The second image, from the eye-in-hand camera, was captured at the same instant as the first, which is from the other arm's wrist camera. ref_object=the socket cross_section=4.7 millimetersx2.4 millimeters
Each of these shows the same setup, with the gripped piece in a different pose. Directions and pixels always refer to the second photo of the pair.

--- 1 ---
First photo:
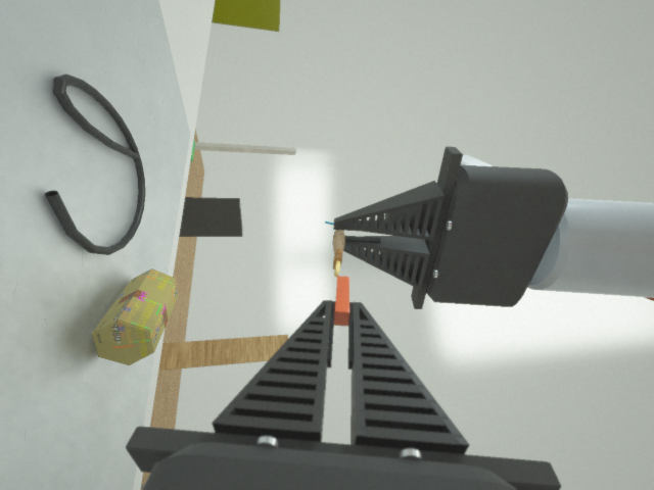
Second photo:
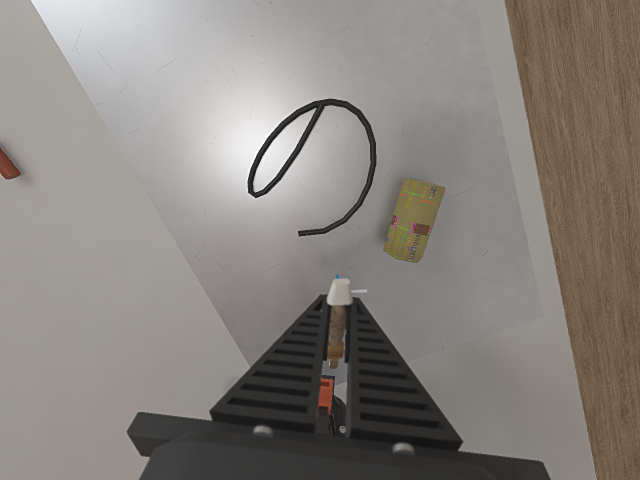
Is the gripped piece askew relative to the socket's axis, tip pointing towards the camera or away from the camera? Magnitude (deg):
0°
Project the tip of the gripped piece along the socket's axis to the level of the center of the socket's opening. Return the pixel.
(332, 378)

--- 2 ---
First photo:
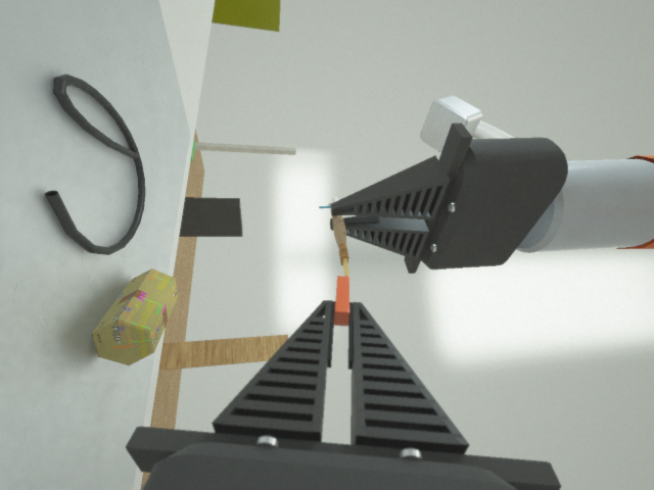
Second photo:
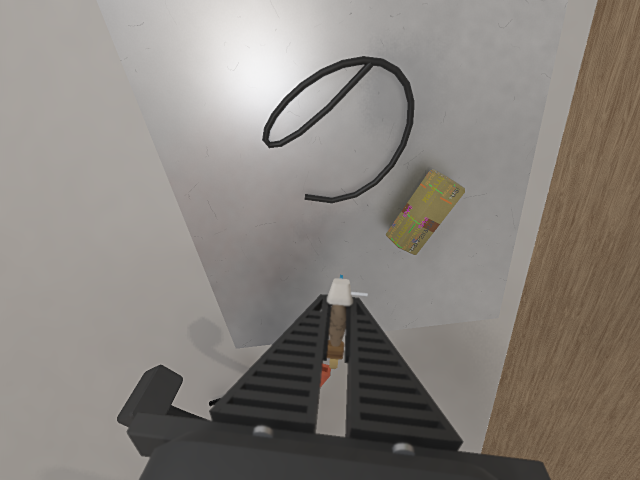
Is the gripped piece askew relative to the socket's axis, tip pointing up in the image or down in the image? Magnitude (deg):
12° down
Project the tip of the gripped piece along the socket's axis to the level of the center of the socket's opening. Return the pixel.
(328, 374)
